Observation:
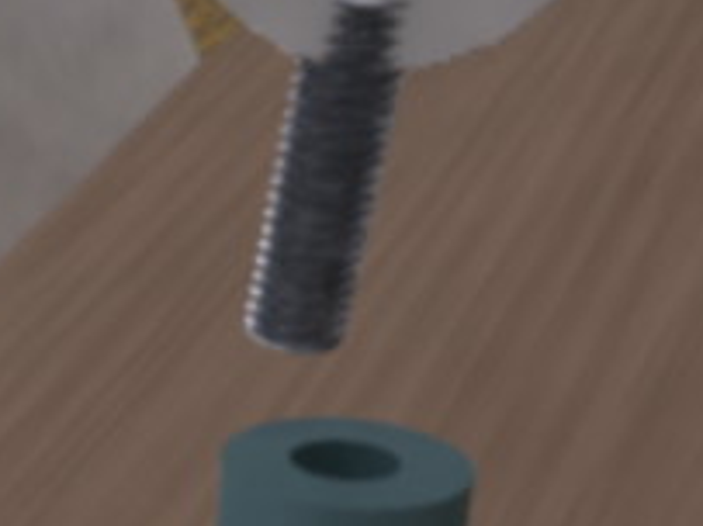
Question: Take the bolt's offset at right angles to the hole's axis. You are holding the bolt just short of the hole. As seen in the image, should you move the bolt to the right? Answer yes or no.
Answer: Yes
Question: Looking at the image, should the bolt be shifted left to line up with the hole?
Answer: No
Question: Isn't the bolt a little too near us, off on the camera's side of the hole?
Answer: No
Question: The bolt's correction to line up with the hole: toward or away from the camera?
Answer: Toward
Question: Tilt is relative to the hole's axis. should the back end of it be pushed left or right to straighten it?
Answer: left
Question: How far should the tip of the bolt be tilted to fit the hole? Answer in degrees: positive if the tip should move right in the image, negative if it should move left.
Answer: +7°
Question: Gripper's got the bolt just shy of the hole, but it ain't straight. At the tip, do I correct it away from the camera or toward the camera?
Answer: Toward
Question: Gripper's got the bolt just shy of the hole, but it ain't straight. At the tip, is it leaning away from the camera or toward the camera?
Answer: Away
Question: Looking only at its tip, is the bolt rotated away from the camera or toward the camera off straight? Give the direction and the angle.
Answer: Away from the camera, 7°
